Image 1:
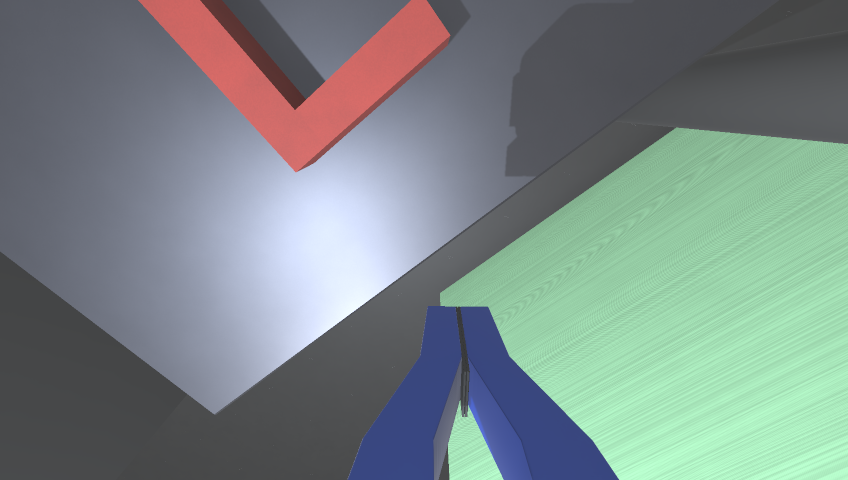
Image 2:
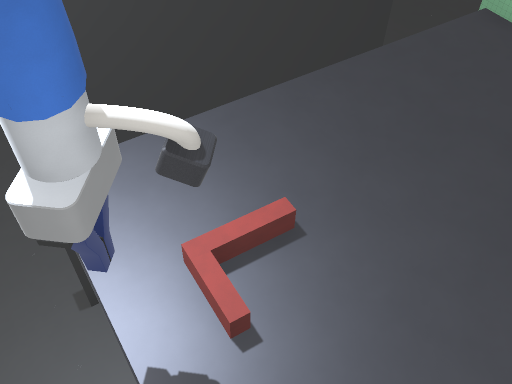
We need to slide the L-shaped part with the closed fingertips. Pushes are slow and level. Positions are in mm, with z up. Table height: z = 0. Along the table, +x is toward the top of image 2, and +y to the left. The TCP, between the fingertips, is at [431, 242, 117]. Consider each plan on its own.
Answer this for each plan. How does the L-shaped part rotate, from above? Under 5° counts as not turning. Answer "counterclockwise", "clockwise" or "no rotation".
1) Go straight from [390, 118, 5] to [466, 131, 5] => no rotation
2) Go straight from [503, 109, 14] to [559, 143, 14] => counterclockwise
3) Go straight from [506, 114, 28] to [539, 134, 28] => counterclockwise
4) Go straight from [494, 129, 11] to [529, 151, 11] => no rotation
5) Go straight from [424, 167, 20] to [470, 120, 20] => counterclockwise
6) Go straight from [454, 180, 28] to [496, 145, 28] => no rotation
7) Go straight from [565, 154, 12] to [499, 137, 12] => no rotation
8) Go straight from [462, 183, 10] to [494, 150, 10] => no rotation
